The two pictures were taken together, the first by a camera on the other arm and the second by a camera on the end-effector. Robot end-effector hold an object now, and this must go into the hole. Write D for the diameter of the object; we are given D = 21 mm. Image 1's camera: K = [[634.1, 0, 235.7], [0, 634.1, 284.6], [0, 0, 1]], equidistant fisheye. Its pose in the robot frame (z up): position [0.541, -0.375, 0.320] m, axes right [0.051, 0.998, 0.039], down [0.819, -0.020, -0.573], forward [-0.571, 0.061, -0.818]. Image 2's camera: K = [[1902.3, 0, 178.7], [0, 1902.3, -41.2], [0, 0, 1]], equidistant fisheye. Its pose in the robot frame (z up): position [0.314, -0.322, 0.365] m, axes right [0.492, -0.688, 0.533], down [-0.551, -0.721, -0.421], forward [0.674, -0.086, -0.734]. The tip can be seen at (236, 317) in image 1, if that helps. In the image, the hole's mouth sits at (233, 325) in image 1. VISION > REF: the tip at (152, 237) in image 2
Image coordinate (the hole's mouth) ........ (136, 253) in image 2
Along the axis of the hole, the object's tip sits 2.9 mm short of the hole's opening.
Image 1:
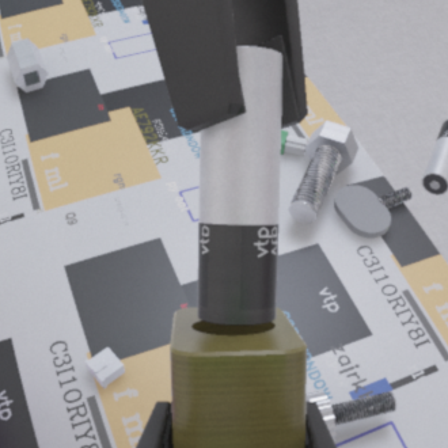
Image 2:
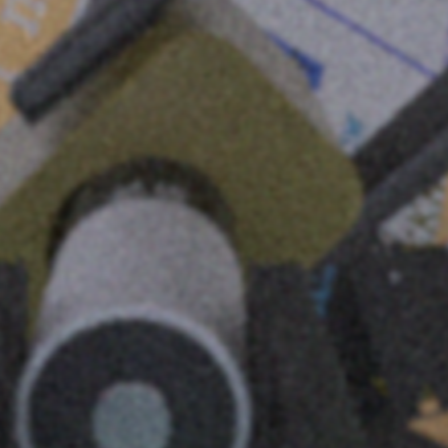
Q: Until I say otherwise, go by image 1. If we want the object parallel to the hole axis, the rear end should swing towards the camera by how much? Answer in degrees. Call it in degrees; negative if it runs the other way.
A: +1
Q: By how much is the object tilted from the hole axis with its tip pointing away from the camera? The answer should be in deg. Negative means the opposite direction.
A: -1
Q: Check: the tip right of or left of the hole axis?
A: Right
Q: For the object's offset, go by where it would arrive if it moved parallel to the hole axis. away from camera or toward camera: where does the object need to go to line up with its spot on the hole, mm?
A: away from camera, 3.4 mm
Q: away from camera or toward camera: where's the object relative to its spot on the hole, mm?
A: toward camera, 3.4 mm
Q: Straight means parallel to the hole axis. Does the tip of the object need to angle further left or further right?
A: Further right
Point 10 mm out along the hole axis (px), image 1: (233, 289)
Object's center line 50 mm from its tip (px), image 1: (240, 128)
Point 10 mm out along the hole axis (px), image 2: (136, 274)
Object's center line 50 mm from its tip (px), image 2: (139, 354)
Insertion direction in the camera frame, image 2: [-0.02, -0.10, 0.99]
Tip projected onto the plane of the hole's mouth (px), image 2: (152, 232)
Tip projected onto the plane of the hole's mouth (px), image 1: (236, 328)
